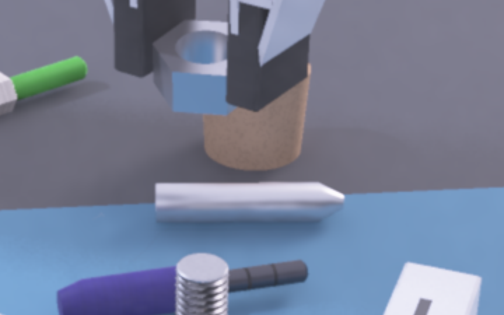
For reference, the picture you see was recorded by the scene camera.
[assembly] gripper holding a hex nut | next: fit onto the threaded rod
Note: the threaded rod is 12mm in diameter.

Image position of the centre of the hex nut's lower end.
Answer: (205, 87)
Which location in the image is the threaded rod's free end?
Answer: (202, 266)
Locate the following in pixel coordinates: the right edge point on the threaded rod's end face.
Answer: (228, 267)
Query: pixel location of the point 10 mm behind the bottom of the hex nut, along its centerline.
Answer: (205, 47)
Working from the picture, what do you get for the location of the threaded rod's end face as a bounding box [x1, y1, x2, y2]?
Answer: [176, 252, 228, 280]
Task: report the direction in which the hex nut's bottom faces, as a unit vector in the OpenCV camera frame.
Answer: [0.07, 0.79, 0.61]
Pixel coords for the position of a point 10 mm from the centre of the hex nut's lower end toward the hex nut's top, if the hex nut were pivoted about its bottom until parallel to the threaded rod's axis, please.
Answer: (206, 43)
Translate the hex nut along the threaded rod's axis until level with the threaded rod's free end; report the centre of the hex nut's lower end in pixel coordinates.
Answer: (202, 268)
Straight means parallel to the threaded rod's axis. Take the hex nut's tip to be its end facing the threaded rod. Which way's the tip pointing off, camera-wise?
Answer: Away from the camera.
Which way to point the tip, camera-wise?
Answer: Toward the camera.
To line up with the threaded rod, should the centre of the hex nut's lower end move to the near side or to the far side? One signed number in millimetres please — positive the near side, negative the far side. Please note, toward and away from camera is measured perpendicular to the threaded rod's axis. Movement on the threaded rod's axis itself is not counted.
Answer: -1
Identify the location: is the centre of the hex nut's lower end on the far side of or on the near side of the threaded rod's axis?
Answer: Near side
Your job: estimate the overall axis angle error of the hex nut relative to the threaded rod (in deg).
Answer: 10
